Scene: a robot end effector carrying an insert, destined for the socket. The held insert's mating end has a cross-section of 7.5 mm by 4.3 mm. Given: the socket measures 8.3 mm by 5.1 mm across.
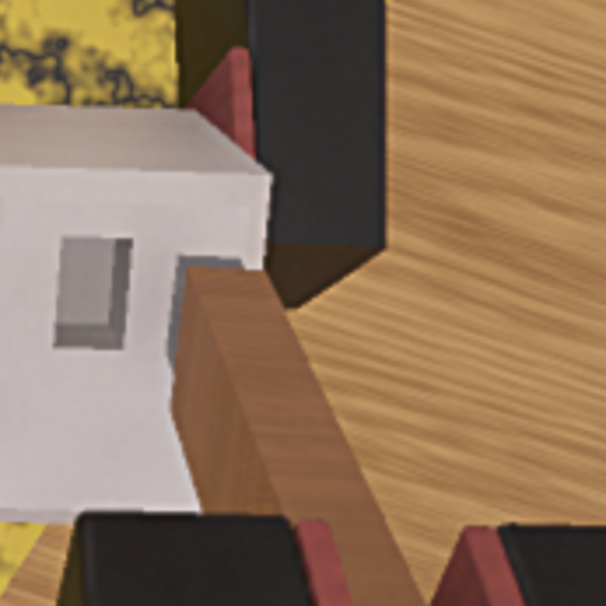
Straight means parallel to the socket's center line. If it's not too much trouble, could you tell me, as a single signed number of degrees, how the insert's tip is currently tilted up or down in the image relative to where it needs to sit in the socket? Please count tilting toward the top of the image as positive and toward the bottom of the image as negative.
+8°

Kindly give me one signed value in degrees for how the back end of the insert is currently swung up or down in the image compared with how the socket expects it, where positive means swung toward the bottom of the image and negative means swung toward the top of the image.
+8°

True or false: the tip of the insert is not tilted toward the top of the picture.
False

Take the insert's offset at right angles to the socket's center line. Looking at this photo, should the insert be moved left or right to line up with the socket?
It should be moved left.

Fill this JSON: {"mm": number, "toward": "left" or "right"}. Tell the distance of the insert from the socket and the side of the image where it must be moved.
{"mm": 7.2, "toward": "left"}

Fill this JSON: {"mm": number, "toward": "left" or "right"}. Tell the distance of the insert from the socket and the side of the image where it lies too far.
{"mm": 7.2, "toward": "right"}

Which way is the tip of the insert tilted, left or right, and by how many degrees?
Right, 4 degrees

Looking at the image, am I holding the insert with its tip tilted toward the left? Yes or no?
No

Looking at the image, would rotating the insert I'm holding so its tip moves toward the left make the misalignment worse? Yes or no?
No
